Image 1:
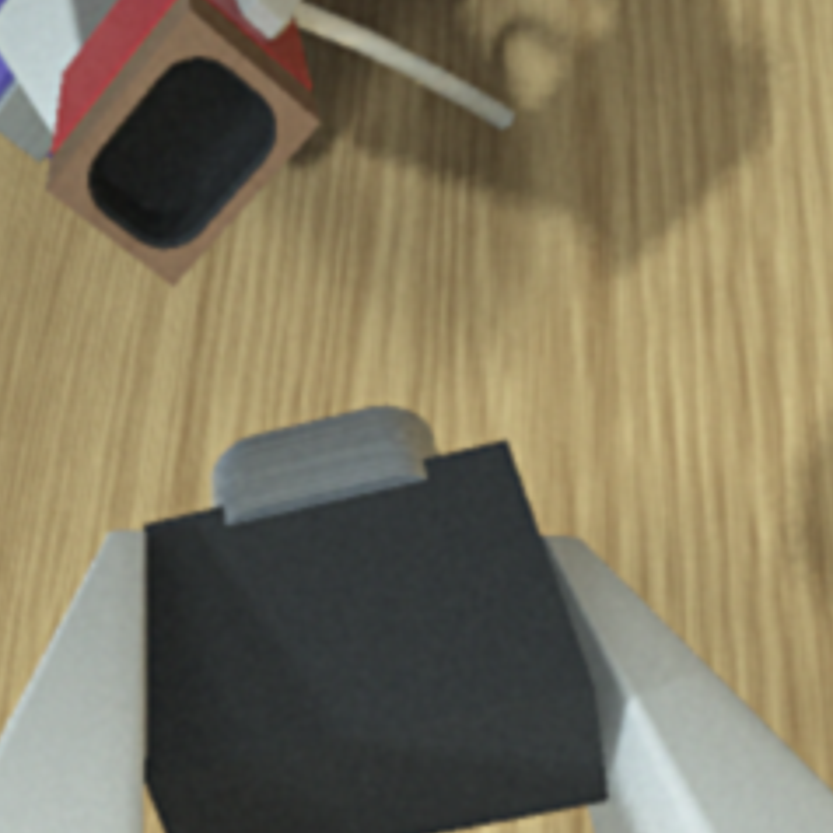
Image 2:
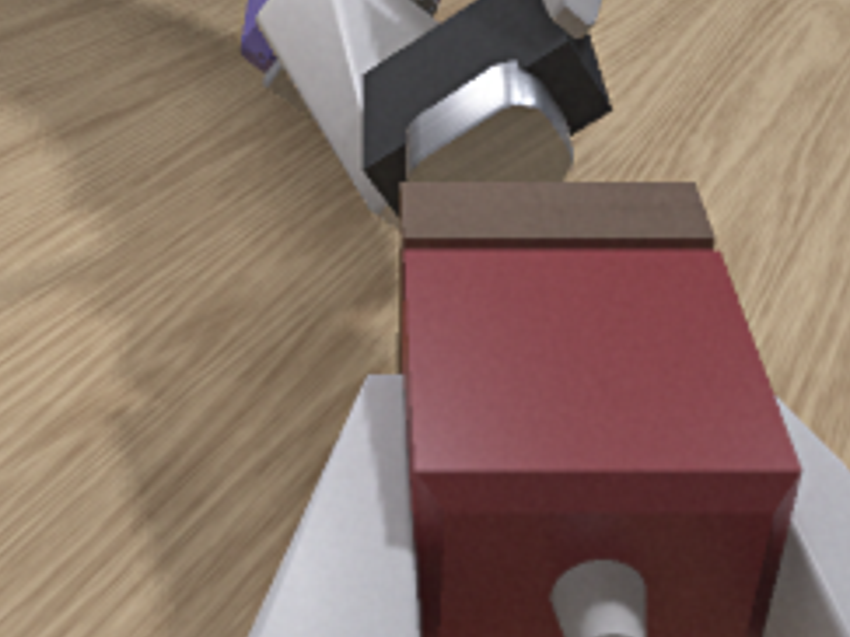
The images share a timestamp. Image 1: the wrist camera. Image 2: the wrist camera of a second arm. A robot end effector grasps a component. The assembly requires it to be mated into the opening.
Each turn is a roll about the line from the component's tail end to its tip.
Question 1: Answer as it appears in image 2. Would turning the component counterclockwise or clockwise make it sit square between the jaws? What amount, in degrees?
Counterclockwise, 17 degrees
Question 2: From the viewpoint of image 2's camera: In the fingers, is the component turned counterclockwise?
No
